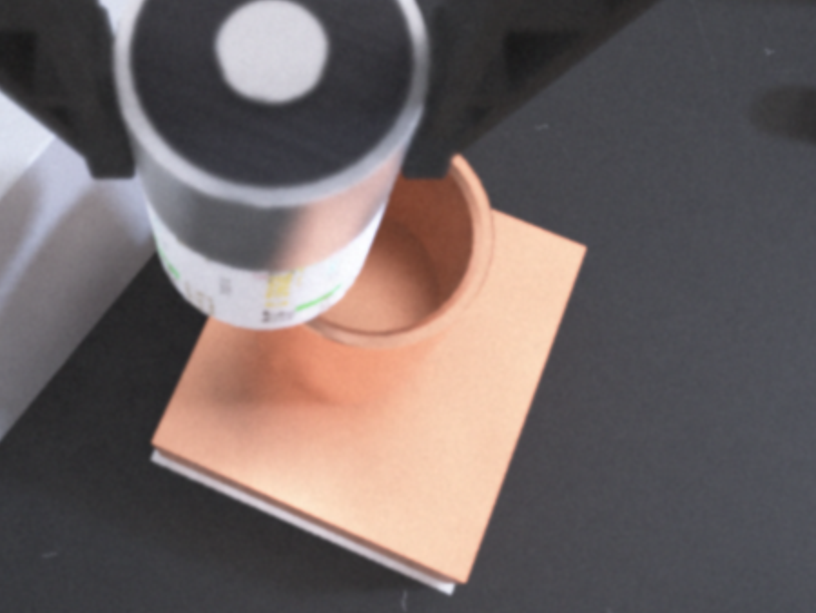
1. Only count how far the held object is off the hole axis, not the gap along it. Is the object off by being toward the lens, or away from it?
Toward the lens, 7.5 mm.
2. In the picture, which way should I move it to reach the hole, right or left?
right
